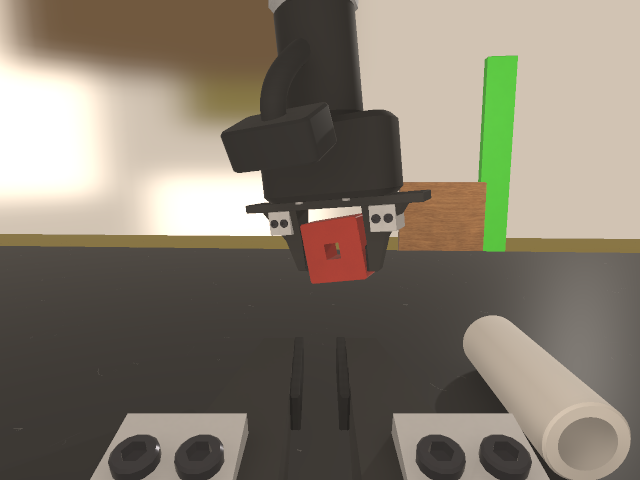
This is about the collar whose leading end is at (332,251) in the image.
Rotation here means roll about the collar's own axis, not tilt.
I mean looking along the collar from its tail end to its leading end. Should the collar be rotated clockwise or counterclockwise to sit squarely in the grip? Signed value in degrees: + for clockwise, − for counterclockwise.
-6
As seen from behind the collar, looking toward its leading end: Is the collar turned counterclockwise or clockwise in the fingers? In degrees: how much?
Clockwise, 6°
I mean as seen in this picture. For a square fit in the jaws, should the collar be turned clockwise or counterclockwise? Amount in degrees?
Clockwise, 6°
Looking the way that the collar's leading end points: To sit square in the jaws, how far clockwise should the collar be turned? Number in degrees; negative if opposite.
-6
